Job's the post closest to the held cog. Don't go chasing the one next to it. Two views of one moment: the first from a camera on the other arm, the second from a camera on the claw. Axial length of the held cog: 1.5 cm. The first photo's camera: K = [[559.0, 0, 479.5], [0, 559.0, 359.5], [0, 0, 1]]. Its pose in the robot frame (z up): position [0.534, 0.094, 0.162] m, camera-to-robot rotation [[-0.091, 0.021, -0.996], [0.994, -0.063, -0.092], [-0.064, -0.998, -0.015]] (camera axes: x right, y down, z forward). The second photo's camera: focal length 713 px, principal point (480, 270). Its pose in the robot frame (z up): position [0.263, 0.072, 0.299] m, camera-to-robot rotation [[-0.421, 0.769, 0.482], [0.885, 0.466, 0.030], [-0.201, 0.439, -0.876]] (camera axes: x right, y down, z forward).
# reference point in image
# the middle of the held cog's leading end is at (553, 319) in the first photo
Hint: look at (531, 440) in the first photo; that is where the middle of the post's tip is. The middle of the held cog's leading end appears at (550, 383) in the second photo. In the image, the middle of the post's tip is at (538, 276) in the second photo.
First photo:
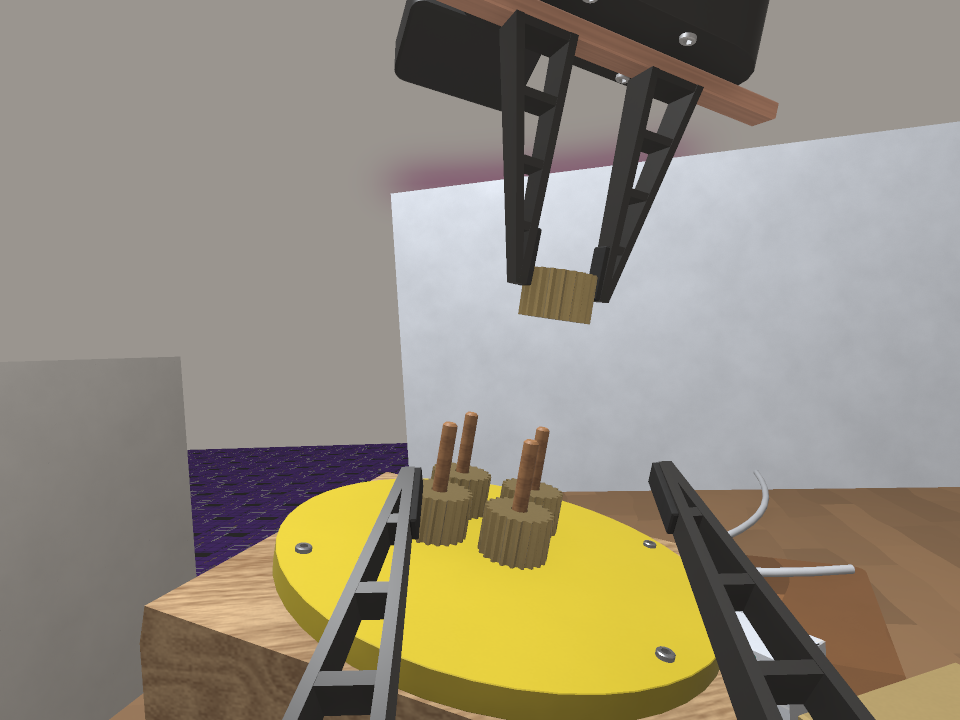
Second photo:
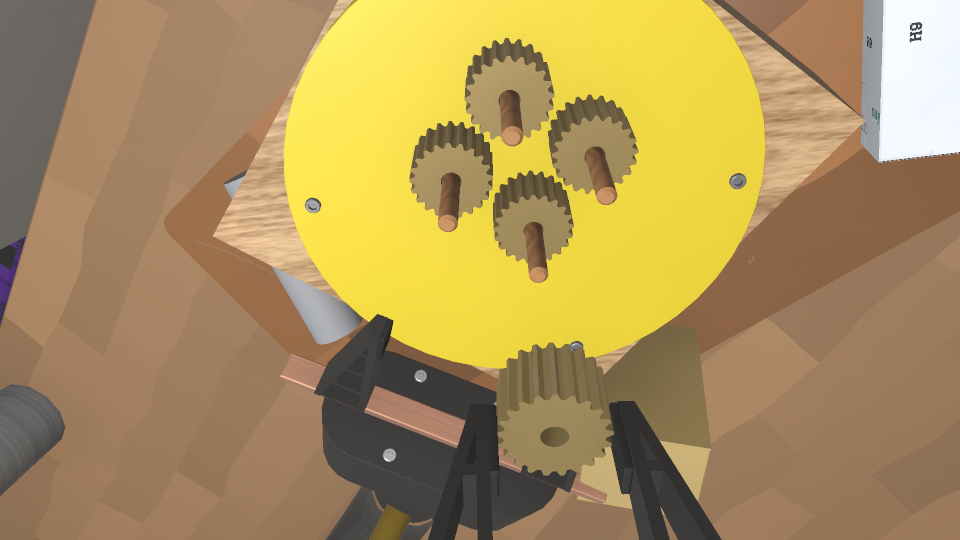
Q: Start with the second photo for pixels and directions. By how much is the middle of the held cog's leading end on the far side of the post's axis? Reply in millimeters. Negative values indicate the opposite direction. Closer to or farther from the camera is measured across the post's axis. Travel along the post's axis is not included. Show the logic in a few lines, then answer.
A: The second photo: leading end at (550, 383), post at (538, 276)
The first photo: leading end at (553, 319), post at (531, 440)
Let g be the gap along the axis, d the offset away from the second photo's camera, and s the offset to the right in the second photo
s ≈ 0.0 mm
In the second photo it looks 23.5 mm out along the axis: 0.57 g + 0.82 d = 23.5
In the first photo it looks 39.8 mm out along the axis: 0.98 g - 0.16 d + 0.11 s = 39.8
Solving: g = 40.7 mm, d = 0.4 mm
=> 0.4
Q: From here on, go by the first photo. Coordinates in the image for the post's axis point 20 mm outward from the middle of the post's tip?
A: (542, 381)
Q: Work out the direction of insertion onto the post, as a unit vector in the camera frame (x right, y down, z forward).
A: [-0.17, 0.98, 0.07]
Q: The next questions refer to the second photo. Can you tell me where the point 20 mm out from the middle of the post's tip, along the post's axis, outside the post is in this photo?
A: (544, 323)
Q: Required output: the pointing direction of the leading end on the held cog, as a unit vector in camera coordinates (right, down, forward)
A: [0.03, -0.56, 0.83]
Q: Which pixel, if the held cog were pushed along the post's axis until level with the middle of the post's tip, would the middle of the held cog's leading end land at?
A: (538, 277)
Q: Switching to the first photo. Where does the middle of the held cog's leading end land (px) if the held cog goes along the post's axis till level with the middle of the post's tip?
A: (532, 440)
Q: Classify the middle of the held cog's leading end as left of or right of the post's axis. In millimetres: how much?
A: 0.1 mm right
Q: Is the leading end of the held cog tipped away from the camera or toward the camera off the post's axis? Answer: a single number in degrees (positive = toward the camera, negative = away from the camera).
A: -1
